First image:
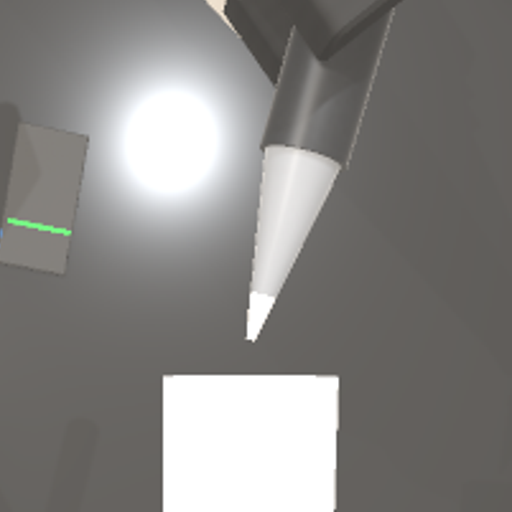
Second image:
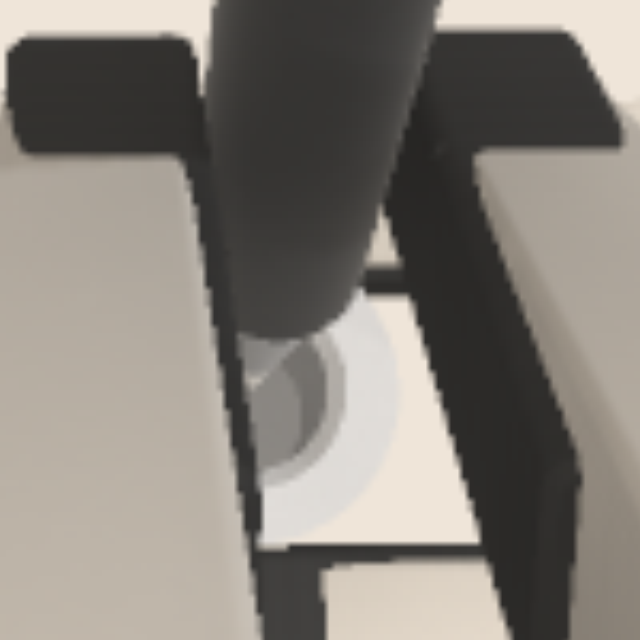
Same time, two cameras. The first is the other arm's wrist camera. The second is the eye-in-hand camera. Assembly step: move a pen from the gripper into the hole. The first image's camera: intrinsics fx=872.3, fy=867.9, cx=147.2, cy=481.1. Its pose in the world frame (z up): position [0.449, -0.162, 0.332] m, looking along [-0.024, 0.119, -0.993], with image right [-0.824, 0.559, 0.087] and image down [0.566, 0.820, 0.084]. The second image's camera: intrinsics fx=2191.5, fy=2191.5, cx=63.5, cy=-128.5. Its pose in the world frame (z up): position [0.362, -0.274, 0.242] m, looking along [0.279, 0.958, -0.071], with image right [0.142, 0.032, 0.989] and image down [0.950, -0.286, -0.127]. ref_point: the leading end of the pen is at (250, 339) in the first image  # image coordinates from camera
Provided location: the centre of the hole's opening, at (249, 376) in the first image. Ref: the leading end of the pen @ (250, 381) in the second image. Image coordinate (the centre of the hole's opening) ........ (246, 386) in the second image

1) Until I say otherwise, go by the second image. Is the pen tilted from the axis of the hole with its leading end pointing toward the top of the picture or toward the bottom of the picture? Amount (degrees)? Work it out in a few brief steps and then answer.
Leading end at (250, 381)
30 mm back along its center line: (291, 169)
If it were straight, that would be at (272, 331)
The difference has a component of 165.1 px toward the top of the picture
At about 21.19 px/mm, that's 165.1 / 21.19 = 7.8 mm
Its rear end leans asin(7.8 / 30) = 15° that way, so its leading end points toward the bottom of the picture
So: down, 15°
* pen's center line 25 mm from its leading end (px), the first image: (319, 100)
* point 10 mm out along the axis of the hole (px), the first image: (251, 282)
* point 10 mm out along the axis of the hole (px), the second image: (252, 373)
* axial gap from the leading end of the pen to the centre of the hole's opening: 3.9 mm
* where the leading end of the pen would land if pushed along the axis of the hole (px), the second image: (248, 386)
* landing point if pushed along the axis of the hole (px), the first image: (249, 376)
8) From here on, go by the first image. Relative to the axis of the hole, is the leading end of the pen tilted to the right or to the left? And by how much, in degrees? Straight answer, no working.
left, 15°
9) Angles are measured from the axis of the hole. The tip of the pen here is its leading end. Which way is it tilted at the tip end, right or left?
left
